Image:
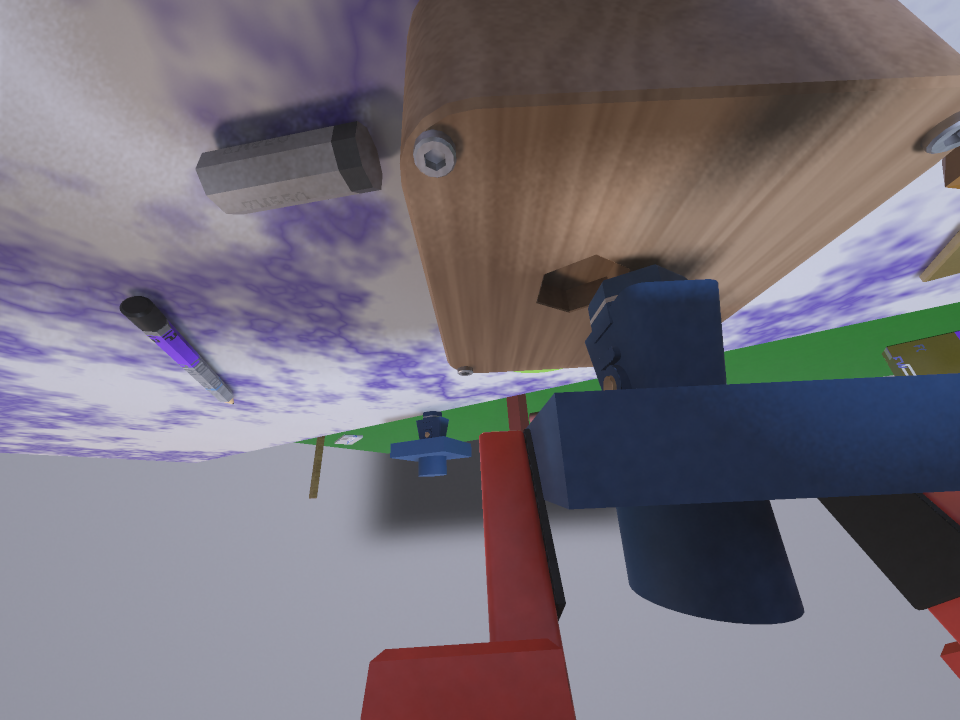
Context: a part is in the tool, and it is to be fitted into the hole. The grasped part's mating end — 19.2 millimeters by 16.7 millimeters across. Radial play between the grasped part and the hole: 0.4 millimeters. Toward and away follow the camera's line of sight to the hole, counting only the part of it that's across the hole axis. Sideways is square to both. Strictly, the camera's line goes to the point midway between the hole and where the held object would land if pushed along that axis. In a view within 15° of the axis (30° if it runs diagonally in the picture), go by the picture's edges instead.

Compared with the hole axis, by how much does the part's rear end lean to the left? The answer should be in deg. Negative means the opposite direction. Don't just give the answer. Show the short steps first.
Leading end at [633, 291]
50 mm back along its center line: [699, 568]
If it were straight, that would be at [715, 572]
The difference has a component of 13.9 px to the left
At about 7.65 px/mm, that's 13.9 / 7.65 = 1.8 mm
Its rear end leans asin(1.8 / 50) = 2° that way, so its leading end points to the right
Answer: 2

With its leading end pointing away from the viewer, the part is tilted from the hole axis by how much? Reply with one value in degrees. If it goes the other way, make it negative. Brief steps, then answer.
If it were straight, the part would be seen about 60° from end-on
It's seen about 63° from end-on
Its rear end leans 63 - 60 = 3° away from the viewer, so its leading end points toward the viewer
Answer: -3

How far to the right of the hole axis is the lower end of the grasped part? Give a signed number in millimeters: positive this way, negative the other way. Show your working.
Leading end at [633, 291], hole at [581, 287]
Gap along the axis ≈ 2.9 mm
Pushed straight in, it lands at [630, 279]
Its miss has a component of 49.8 px to the right
Scale that way ≈ 5.08 px/mm
Offset = 49.8 / 5.08 = 9.8 mm
Answer: 9.8

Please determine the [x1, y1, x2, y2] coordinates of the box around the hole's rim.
[538, 257, 628, 310]

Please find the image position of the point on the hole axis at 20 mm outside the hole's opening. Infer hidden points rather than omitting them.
[599, 373]

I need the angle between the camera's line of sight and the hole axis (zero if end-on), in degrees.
57 deg

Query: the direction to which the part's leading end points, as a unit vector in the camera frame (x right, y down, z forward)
[-0.04, -0.94, 0.34]
